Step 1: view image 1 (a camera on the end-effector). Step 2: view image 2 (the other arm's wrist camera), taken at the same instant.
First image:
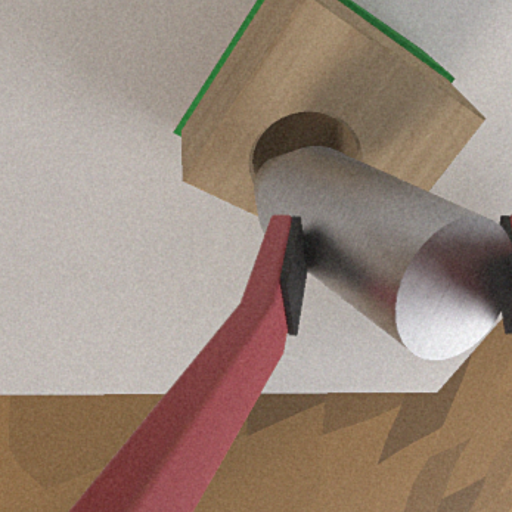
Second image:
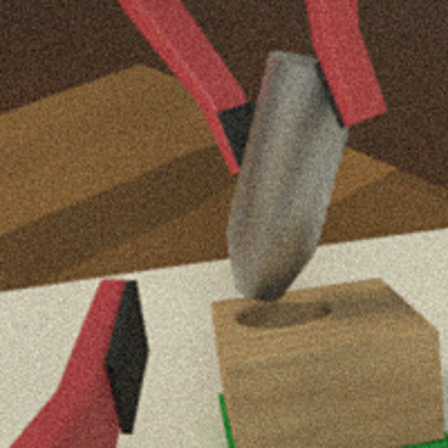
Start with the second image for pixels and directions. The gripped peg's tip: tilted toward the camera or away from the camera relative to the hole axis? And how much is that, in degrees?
Away, 9°
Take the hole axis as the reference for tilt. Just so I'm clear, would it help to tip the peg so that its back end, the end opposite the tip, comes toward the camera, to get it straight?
No
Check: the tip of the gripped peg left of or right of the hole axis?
Left
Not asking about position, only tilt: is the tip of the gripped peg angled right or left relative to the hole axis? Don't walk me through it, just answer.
Left
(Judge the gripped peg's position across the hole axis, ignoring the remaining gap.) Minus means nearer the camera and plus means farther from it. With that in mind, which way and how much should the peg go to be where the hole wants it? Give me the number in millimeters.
-4.9 mm
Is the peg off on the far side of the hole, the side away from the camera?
Yes
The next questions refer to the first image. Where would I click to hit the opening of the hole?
x=306, y=162
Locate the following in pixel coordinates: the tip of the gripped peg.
x=281, y=183
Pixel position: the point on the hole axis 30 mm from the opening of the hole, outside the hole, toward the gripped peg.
x=325, y=212
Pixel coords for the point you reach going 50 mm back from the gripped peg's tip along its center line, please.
x=377, y=241
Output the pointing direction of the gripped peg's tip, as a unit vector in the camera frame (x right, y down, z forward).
[-0.60, -0.30, 0.74]
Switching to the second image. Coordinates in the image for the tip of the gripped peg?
x=258, y=290
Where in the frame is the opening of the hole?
x=283, y=312
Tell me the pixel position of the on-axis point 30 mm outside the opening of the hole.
x=273, y=225
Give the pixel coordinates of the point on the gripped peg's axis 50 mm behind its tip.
x=294, y=151
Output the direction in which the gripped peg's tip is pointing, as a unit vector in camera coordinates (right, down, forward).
[-0.26, 0.90, 0.35]
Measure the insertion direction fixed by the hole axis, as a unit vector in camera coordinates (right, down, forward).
[0.09, 0.96, 0.25]
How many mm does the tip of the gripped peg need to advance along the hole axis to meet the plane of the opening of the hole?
7.1 mm
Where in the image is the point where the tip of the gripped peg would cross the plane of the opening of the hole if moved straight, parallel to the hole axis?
x=260, y=310
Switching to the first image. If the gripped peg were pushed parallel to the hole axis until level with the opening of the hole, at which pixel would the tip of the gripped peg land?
x=277, y=172
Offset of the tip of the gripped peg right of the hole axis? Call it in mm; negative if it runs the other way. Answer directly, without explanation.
-9.1
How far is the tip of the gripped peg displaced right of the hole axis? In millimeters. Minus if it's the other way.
-9.1
